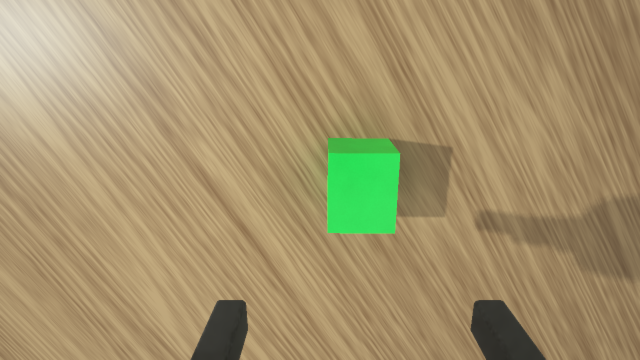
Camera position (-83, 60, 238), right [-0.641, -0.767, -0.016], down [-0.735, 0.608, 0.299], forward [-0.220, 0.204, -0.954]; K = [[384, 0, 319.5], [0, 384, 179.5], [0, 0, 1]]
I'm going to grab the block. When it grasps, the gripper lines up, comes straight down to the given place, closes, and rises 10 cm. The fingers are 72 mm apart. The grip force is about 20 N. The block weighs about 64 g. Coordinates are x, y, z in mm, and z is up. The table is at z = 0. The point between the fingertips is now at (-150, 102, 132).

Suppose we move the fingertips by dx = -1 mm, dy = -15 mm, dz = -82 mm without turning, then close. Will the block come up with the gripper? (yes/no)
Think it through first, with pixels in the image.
Open fingertips: (300, 200) and (439, 200)
Their height above the table: 51 mm
Way in: clear.
Between the pads: nothing. They close 10 mm short of it.
Answer: no
